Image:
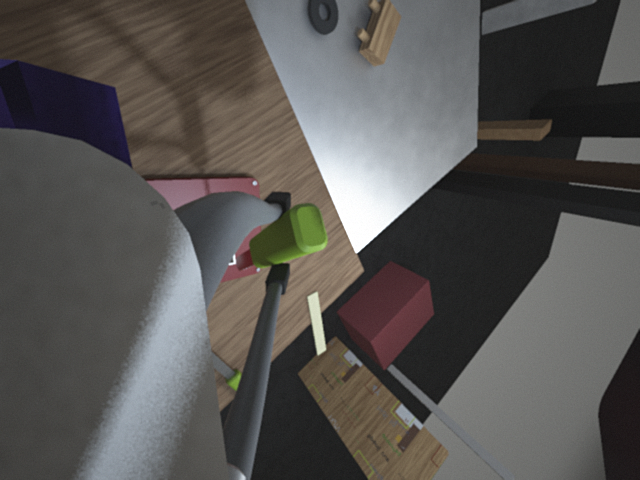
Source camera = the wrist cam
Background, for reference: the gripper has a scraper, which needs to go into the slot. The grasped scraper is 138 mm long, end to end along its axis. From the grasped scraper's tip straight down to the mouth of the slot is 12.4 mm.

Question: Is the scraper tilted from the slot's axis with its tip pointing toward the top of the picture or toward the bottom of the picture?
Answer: Down
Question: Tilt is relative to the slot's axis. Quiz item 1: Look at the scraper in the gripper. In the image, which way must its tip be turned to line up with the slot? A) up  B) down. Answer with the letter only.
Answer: A
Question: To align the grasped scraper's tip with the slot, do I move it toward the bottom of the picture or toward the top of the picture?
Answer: Up
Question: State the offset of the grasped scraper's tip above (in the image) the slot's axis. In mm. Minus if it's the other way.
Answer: -3.3
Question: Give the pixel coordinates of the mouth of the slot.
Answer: (231, 256)
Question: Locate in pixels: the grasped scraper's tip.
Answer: (236, 265)
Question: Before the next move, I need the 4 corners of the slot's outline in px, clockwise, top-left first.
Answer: (228, 249), (232, 248), (233, 262), (229, 263)
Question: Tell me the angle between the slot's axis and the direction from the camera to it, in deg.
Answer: 28.4
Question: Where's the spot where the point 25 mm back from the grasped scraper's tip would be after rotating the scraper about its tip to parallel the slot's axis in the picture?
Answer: (246, 278)
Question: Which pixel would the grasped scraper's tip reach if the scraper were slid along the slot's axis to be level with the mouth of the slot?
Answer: (232, 259)
